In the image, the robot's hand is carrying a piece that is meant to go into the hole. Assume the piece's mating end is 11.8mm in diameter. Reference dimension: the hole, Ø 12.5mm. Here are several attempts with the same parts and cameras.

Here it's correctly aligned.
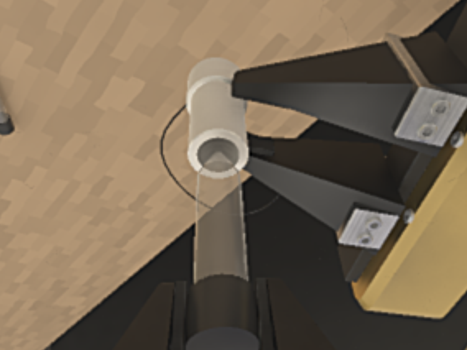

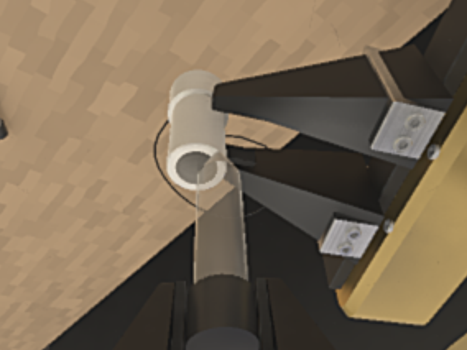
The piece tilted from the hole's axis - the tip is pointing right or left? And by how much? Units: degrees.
0 degrees

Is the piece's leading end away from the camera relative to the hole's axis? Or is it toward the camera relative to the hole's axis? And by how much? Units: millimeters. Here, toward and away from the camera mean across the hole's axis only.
Toward, 5 mm

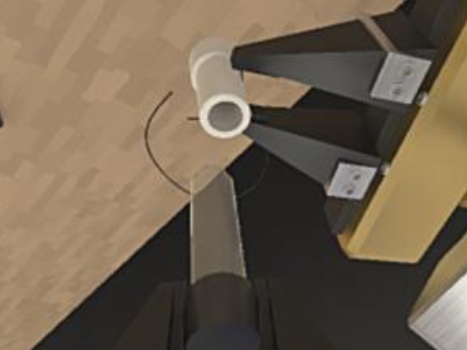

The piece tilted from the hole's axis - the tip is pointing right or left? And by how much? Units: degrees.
Right, 2 degrees

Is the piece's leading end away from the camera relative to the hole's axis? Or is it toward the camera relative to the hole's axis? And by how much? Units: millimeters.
Toward, 3 mm

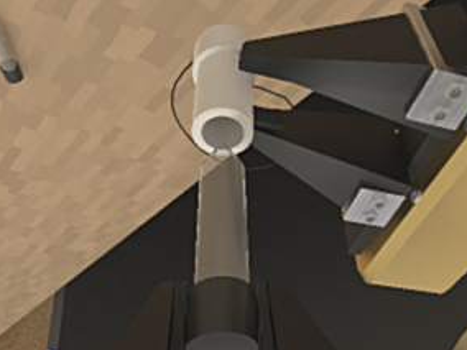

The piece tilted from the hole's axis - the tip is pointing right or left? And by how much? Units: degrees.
Left, 1 degree

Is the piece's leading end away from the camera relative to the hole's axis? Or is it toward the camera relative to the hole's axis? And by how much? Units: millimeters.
Away, 3 mm

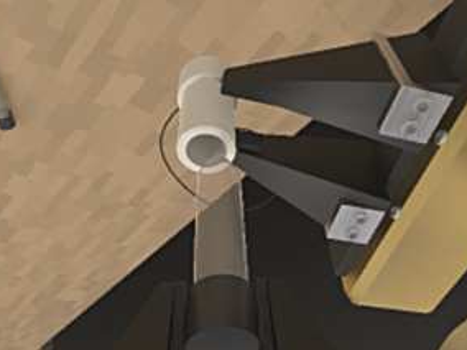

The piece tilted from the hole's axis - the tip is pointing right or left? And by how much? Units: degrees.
Left, 1 degree

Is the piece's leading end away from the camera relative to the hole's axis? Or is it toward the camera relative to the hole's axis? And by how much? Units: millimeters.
Toward, 2 mm

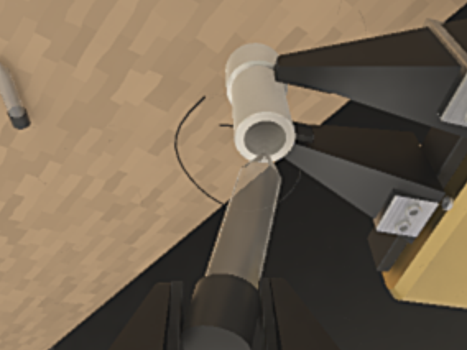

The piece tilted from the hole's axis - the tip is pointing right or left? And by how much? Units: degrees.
Right, 14 degrees

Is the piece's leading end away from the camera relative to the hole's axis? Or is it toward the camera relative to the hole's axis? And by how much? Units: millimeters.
Away, 4 mm

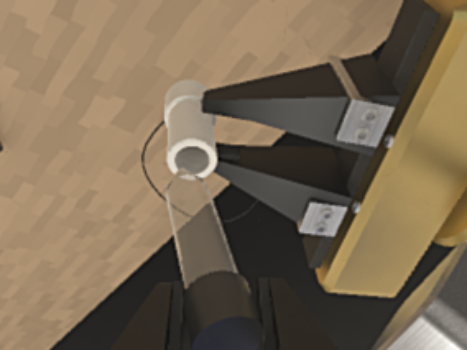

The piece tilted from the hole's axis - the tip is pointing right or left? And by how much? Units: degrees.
Left, 8 degrees

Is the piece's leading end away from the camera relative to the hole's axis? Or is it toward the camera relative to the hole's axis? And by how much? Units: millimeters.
Toward, 14 mm

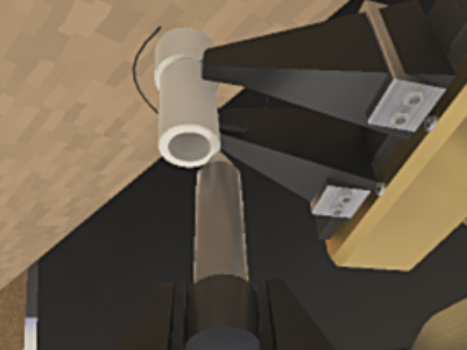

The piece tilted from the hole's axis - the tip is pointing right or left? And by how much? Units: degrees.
Right, 2 degrees

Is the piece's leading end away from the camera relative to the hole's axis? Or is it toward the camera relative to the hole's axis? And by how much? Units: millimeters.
Away, 2 mm
